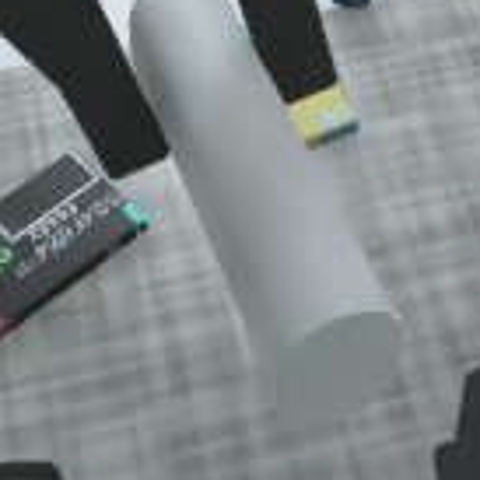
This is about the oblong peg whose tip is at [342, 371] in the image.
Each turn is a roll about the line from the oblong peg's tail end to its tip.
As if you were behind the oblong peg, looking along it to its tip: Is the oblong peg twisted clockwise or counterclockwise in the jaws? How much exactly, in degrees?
Counterclockwise, 15 degrees
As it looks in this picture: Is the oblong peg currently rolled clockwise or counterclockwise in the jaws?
Clockwise
